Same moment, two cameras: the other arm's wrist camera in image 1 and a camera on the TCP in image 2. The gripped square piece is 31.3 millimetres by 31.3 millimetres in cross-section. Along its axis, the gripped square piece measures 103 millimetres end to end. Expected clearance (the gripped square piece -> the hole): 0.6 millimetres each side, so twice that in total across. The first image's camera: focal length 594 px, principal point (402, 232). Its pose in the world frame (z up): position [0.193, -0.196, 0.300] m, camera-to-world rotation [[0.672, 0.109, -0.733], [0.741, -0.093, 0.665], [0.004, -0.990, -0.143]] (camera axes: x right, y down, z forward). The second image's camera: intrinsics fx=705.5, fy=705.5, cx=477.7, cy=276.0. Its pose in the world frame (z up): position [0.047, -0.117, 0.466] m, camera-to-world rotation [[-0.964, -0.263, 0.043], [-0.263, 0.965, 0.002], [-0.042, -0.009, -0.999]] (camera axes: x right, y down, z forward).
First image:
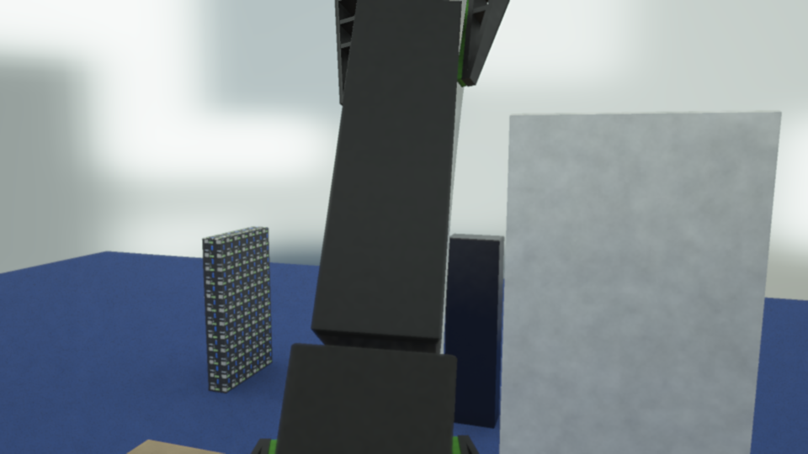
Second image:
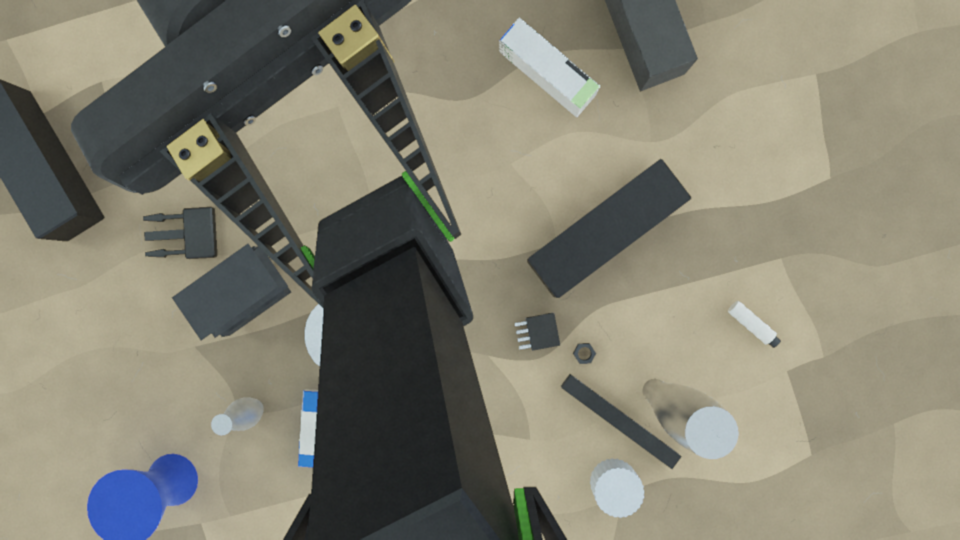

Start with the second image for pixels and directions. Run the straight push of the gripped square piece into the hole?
Yes. It's lined up and straight, so guide it straight in.
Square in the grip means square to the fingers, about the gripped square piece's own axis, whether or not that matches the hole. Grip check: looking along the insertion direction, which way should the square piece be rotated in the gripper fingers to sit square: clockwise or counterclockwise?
Clockwise
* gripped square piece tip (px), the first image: (380, 350)
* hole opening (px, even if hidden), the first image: (379, 362)
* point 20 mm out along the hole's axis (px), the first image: (386, 288)
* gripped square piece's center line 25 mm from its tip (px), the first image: (389, 260)
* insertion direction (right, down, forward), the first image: [-0.08, 0.93, -0.36]
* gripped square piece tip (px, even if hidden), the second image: (395, 307)
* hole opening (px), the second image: (395, 303)
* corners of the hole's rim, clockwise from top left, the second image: (322, 289), (414, 239), (463, 317), (377, 363)
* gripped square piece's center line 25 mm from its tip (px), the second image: (400, 351)
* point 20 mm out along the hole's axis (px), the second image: (399, 337)
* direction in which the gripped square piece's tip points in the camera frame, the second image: [-0.16, -0.45, 0.88]
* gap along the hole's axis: 0.0030 m
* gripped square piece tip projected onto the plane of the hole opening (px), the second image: (394, 303)
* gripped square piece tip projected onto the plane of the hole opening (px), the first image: (379, 362)
